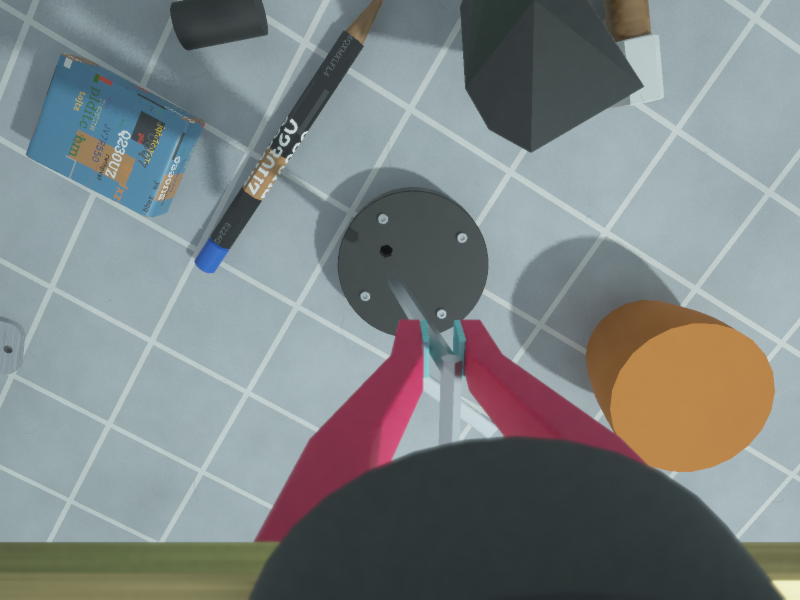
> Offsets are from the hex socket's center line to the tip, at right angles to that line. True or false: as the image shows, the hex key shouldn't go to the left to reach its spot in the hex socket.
False
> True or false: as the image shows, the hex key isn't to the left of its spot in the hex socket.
True
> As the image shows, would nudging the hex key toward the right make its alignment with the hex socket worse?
Yes
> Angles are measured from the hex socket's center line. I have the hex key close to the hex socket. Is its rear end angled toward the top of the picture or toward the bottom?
Bottom
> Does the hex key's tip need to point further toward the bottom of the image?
Yes
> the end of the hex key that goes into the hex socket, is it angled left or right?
left
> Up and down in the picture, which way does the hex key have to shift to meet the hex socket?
Up
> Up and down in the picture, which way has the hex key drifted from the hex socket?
Down
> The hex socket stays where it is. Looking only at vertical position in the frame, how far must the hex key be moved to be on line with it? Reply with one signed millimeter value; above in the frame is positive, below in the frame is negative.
+5.6 mm
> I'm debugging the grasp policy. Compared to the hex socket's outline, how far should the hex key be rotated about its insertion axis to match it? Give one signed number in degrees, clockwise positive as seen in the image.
13°
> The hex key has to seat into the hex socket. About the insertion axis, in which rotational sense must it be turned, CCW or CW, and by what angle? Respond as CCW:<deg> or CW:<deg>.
CW:13
